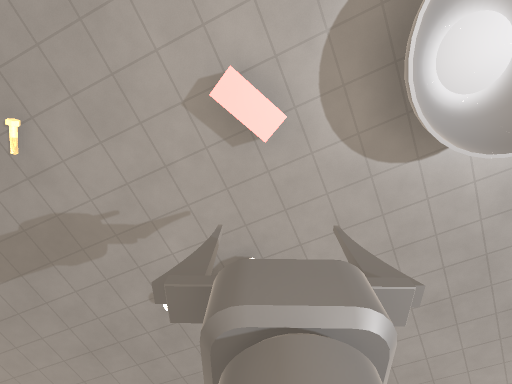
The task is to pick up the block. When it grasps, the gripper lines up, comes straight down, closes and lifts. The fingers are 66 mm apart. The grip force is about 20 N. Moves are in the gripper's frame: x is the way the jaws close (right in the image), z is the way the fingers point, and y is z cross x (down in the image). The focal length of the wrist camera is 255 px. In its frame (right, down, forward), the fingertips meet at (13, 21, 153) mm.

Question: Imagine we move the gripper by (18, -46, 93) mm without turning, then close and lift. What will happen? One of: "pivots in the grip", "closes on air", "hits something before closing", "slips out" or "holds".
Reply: hits something before closing

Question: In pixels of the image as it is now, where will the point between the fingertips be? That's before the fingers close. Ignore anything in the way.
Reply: (293, 130)

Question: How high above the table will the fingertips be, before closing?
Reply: 15 mm

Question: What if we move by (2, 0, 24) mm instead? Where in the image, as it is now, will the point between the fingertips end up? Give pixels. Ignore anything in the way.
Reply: (279, 211)

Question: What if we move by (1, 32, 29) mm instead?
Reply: (275, 247)

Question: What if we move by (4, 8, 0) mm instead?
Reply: (284, 239)

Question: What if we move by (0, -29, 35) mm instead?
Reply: (276, 164)

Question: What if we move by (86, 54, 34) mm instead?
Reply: (382, 268)

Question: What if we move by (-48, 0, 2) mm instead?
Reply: (198, 225)

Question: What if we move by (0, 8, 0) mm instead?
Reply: (277, 238)

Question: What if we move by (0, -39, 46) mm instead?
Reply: (275, 147)
